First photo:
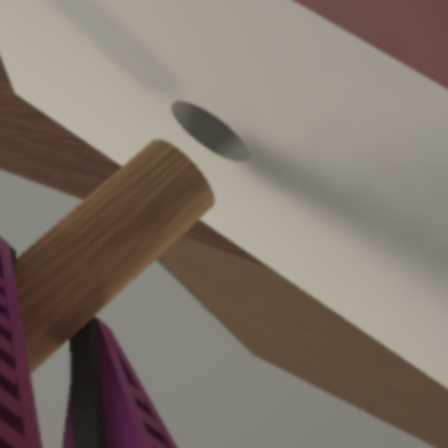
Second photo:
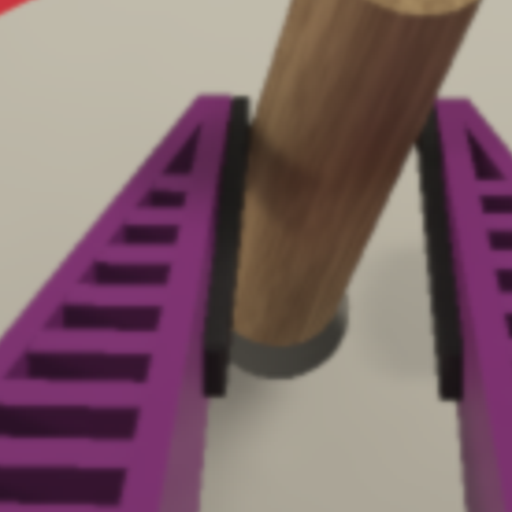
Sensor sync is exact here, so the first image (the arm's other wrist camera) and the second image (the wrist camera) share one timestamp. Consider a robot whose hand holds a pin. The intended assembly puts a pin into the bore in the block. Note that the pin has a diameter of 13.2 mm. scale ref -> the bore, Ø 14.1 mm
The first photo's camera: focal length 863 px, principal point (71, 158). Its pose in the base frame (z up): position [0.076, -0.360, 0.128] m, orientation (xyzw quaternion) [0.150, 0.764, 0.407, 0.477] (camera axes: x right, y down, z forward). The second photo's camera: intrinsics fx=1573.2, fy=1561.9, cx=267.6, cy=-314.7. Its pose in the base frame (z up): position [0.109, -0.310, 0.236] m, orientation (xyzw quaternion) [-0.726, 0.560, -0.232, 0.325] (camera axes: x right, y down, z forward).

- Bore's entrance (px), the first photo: (209, 132)
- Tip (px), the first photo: (181, 174)
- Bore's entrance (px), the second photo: (278, 308)
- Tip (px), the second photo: (274, 277)
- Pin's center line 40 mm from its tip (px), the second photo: (365, 46)
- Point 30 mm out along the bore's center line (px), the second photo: (270, 148)
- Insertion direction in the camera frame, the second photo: [0.03, 0.73, 0.68]
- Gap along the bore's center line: 8.0 mm
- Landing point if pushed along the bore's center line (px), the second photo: (276, 315)
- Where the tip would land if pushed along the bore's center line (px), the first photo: (212, 132)

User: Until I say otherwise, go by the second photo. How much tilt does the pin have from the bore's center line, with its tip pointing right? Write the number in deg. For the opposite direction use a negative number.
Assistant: -11

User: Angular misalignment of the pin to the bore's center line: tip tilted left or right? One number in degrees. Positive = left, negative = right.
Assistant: 11

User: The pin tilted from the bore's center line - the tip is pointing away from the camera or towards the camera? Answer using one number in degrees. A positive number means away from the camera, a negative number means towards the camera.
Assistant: 1

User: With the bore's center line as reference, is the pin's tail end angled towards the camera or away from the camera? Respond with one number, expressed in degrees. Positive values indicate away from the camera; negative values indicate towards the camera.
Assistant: -1

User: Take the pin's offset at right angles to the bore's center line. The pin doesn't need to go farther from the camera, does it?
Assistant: Yes, it does.

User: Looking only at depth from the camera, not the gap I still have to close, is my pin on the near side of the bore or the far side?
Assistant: It's on the near side.

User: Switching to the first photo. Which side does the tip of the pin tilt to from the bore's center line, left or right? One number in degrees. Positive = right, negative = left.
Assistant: 10

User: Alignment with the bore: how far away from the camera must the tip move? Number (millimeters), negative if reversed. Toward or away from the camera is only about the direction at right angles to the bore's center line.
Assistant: 0.6

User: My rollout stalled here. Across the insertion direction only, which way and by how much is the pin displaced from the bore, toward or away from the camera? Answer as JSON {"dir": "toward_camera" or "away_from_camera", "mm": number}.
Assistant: {"dir": "toward_camera", "mm": 0.6}
